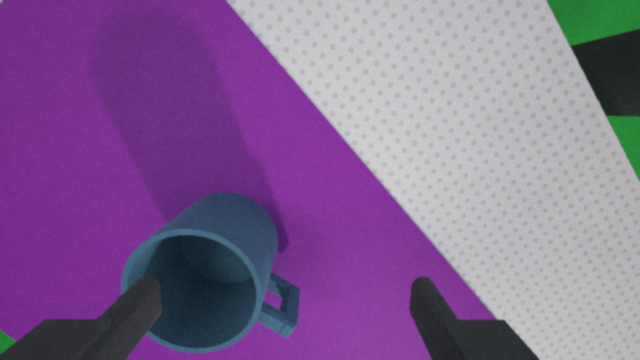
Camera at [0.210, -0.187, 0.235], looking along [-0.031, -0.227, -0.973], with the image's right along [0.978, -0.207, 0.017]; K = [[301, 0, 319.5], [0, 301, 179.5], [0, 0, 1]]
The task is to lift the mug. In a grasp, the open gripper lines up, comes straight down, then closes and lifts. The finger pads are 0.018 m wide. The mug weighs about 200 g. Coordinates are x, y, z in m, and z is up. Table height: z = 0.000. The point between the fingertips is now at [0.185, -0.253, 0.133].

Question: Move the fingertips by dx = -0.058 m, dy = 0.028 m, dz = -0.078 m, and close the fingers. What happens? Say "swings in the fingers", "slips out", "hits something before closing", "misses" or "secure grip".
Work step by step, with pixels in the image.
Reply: Open fingertips: [119, 197] and [273, 199]
Their height above the table: 0.055 m
Way in: clear.
Between the pads: nothing. They close 0.002 m to the side of it.
Answer: misses

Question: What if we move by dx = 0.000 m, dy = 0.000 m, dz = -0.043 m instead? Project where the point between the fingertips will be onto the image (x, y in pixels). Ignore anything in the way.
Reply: [294, 247]

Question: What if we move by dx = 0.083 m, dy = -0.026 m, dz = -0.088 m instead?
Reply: [425, 227]
